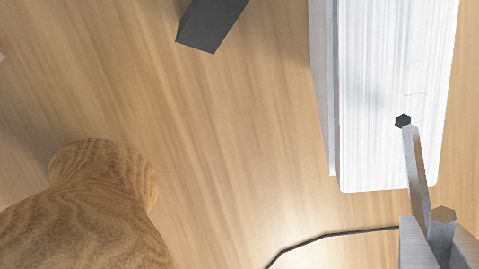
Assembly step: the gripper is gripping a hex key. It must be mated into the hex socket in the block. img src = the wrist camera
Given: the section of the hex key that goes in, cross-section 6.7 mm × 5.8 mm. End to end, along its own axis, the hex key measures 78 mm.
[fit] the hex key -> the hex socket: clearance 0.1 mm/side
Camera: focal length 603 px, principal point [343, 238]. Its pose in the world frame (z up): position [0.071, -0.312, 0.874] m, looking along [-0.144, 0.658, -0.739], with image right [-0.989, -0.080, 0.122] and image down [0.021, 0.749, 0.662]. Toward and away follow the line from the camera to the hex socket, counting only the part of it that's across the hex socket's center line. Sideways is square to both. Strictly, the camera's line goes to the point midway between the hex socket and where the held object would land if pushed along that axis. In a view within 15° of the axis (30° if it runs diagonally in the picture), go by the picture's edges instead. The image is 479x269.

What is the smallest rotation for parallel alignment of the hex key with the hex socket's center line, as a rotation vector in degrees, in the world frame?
[2, -7, 0]
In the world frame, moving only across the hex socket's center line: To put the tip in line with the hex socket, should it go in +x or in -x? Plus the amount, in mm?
-x, 0.2 mm
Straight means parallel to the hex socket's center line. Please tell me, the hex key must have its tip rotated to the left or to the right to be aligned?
To the left.
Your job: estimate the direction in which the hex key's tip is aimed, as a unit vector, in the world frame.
[-0.12, -0.04, -0.99]
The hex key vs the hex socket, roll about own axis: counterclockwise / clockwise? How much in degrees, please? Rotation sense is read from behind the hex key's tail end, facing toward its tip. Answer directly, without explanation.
0.0°
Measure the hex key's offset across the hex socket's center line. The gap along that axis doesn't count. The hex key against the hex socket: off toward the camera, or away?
toward the camera
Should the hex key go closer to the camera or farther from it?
Farther
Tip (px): [409, 130]
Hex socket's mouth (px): [403, 121]
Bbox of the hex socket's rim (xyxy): [394, 113, 411, 129]
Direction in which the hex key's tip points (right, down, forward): [0.00, -0.69, 0.73]
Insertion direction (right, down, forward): [-0.12, -0.66, 0.74]
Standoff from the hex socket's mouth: 10.6 mm
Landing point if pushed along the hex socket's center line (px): [403, 115]
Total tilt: 7.2°
